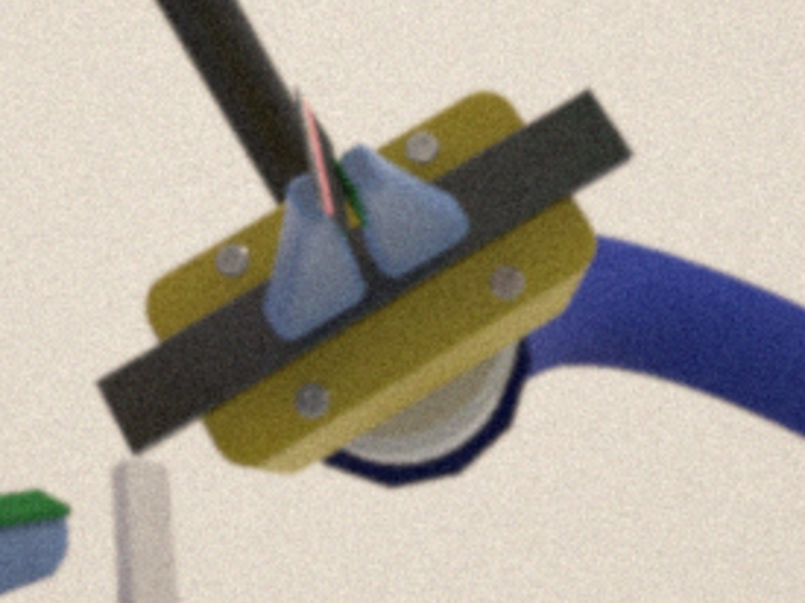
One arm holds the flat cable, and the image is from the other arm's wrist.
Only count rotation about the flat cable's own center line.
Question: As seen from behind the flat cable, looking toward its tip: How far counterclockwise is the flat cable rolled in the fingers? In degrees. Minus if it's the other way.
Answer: 18.8
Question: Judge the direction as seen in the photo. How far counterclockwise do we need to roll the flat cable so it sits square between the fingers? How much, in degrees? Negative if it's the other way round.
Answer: 18.8
